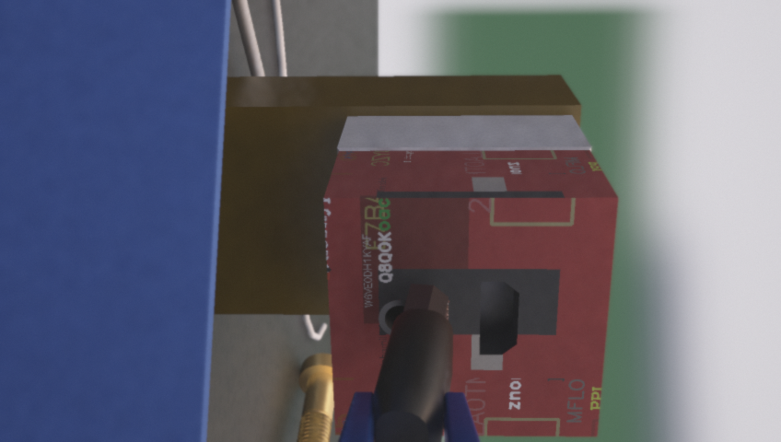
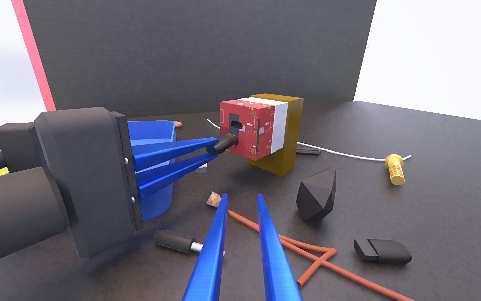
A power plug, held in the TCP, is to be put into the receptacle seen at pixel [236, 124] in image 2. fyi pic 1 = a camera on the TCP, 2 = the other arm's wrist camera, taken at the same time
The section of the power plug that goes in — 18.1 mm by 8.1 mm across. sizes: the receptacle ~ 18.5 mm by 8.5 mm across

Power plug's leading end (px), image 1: (429, 319)
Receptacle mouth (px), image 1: (499, 319)
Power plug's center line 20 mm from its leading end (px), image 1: (417, 377)
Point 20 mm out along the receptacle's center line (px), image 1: (507, 367)
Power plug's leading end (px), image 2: (232, 137)
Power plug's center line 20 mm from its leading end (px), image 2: (222, 143)
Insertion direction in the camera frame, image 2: [0.66, -0.26, 0.71]
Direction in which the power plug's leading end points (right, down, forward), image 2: [0.58, -0.40, 0.71]
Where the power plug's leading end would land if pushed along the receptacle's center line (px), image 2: (235, 136)
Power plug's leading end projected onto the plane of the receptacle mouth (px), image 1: (429, 310)

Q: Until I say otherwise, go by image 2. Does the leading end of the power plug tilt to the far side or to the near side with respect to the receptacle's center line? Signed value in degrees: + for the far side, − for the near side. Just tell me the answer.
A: 2

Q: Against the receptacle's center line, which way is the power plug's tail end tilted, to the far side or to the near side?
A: Near side

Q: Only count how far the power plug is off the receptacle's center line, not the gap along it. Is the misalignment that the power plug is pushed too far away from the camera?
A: Yes

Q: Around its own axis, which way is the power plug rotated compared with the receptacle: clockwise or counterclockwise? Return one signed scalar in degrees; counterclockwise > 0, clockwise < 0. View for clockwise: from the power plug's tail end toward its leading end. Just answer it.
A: -1

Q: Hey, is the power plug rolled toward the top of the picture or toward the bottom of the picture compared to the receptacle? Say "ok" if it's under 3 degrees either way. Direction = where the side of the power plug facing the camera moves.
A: ok

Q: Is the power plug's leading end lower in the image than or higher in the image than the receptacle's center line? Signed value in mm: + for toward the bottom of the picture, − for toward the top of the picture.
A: 13.2

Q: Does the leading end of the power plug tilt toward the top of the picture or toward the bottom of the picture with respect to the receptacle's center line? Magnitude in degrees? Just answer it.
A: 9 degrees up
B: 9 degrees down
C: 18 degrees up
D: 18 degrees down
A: A
